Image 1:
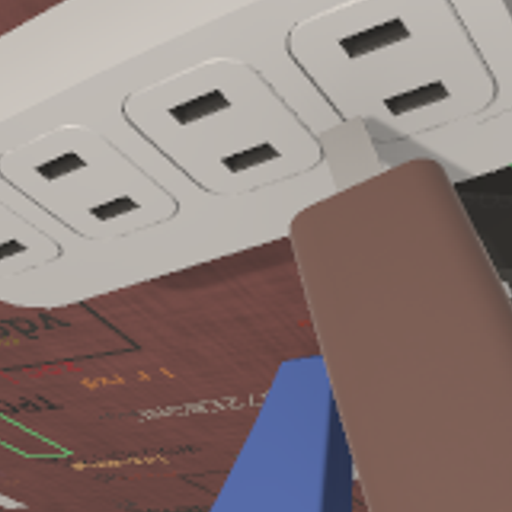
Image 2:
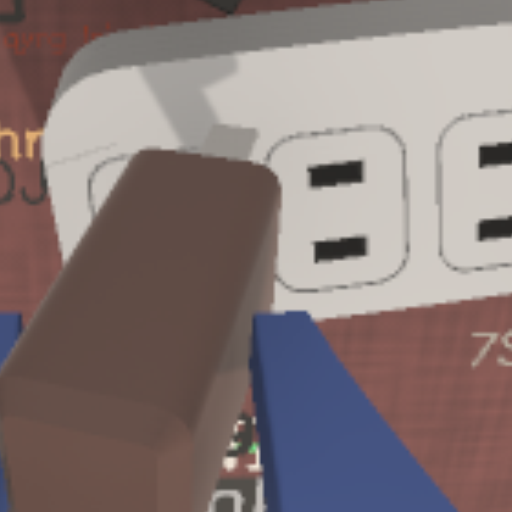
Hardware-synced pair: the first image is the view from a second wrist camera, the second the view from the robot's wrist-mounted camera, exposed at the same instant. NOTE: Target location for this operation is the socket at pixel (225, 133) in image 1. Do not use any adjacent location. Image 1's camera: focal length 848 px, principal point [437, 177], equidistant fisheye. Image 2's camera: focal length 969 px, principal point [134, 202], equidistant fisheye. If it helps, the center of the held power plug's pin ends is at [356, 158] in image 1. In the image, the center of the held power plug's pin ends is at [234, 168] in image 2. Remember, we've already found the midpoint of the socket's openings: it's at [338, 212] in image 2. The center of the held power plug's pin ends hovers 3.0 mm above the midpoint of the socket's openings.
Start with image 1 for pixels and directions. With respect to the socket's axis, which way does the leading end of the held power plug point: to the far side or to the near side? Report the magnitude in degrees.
14° to the far side

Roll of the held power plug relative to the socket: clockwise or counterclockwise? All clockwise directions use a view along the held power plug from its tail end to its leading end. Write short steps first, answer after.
Across its leading end, its midline runs from [336, 167] to [376, 149]
Matched to the socket, that would run from [337, 169] to [375, 146]
So it's rolled about 9° clockwise
Answer: clockwise

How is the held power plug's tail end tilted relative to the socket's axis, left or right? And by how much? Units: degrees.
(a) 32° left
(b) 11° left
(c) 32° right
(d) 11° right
d

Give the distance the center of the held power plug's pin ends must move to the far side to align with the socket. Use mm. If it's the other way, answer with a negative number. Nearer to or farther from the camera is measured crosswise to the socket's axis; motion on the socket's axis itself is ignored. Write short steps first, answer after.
Image 1: leading end at [356, 158], socket at [225, 133]
Image 2: leading end at [234, 168], socket at [338, 212]
Let g be the gap along the axis, d the offset away from image 1's camera, and s the offset to the right in image 1
s ≈ 18.5 mm
In image 1 it looks 1.7 mm out along the axis: 0.77 g + 0.63 d - 0.06 s = 1.7
In image 2 it looks -11.4 mm out along the axis: 0.46 g - 0.6 d - 0.66 s = -11.4
Solving: g = 2.9 mm, d = 0.9 mm
Answer: -0.9
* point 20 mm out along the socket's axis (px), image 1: [215, 255]
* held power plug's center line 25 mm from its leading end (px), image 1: [406, 286]
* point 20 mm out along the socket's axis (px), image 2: [362, 275]
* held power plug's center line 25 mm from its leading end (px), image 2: [190, 267]
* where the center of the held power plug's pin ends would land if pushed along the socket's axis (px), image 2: [233, 160]
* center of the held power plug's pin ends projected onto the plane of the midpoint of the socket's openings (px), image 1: [356, 141]
